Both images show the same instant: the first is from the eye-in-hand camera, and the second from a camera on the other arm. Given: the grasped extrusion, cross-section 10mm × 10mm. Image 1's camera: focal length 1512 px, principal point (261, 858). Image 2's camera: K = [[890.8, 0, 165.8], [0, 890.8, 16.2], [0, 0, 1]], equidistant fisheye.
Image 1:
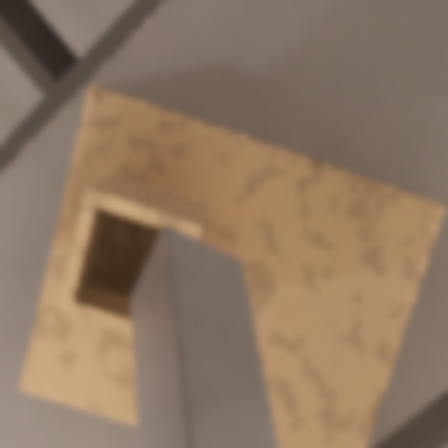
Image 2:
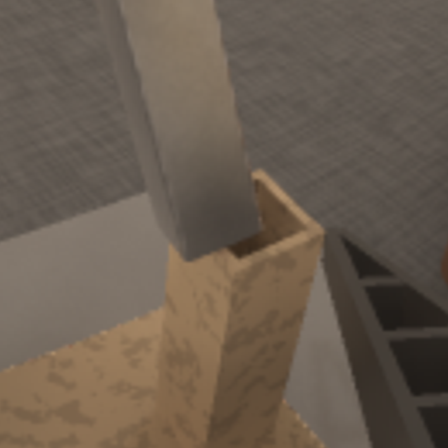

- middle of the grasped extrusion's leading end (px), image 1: (186, 283)
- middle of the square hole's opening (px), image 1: (129, 269)
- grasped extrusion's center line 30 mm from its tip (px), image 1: (202, 409)
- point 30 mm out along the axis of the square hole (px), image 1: (109, 298)
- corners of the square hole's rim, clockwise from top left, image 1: (95, 205), (187, 236), (161, 330), (72, 302)
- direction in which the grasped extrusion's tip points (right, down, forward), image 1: [-0.09, -0.69, 0.72]
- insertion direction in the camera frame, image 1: [-0.02, -0.44, 0.90]
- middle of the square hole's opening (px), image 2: (248, 217)
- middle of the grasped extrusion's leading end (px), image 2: (208, 226)
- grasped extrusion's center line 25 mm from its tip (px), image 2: (161, 34)
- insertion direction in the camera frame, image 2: [-0.06, 0.86, 0.51]
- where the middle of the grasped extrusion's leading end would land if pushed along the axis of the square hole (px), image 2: (207, 239)
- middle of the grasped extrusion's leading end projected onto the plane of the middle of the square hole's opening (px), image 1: (187, 281)
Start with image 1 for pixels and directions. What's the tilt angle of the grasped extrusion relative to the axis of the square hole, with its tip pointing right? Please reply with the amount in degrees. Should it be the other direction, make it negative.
-4
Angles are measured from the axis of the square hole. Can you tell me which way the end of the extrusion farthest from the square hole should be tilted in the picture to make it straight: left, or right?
Left
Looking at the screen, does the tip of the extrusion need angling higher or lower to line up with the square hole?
Lower
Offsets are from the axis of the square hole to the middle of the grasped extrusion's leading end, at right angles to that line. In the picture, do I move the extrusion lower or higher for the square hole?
Move it higher in the picture.
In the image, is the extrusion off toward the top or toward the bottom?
Bottom
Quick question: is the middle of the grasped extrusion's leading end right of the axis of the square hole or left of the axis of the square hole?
right
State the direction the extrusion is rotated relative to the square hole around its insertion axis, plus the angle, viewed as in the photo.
clockwise, 9°
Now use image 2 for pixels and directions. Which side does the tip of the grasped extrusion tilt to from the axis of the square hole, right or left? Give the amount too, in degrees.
right, 17°
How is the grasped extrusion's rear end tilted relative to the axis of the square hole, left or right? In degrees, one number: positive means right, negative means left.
-17
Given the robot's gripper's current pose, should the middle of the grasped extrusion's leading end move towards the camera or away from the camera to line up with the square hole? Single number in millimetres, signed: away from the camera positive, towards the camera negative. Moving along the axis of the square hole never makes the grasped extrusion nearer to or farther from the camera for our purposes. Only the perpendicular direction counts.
4.8
